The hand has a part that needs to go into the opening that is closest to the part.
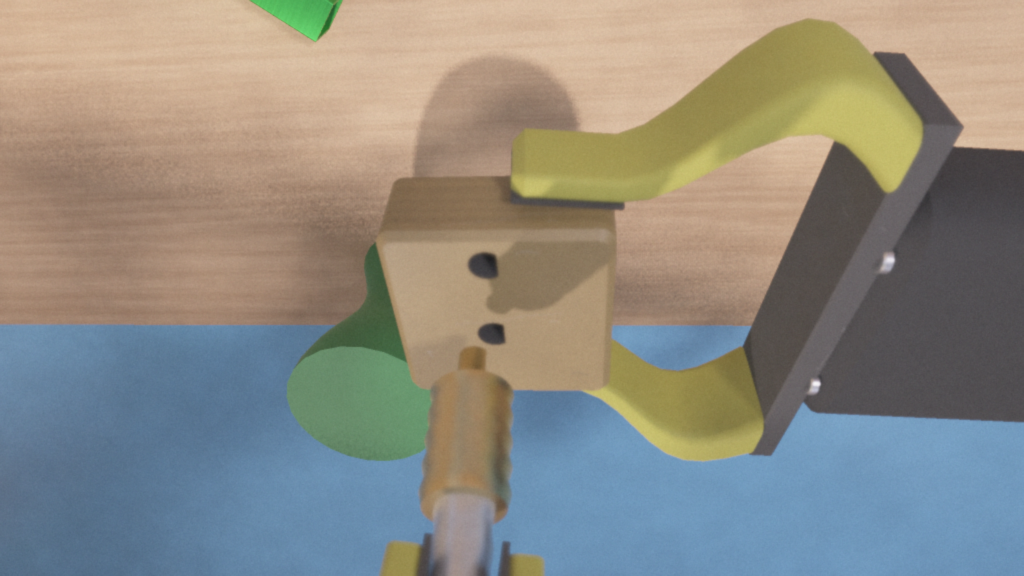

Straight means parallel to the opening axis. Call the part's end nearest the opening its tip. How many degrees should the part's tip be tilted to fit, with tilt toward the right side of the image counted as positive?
2°
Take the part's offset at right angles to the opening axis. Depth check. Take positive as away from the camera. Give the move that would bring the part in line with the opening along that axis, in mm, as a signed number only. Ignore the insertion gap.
+2.3
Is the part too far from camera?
No
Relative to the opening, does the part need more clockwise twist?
No.
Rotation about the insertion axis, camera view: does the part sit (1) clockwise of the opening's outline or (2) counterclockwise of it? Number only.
1
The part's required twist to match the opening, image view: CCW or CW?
CCW
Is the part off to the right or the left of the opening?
It's off to the left.
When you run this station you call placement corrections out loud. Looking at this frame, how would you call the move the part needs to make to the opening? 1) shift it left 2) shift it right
2
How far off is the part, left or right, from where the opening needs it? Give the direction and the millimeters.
3.0 mm left
